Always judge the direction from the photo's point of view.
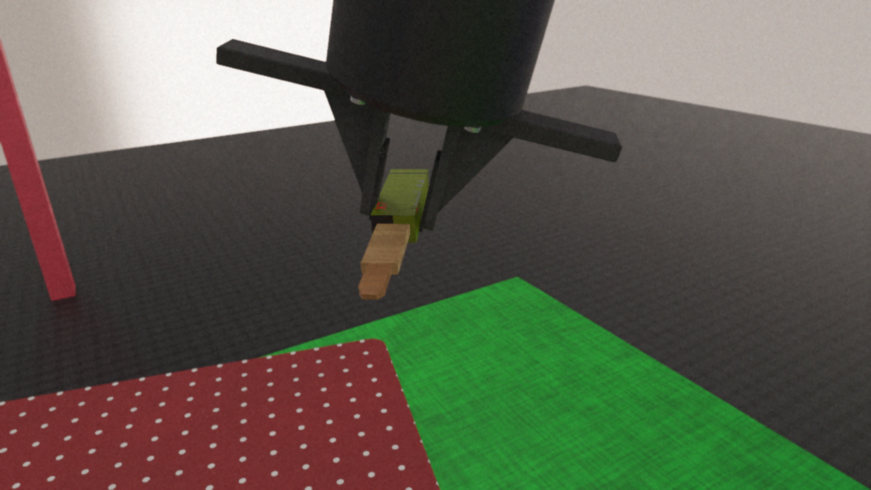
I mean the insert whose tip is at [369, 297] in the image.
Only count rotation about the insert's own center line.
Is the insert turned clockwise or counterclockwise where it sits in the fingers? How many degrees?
14.6° counterclockwise
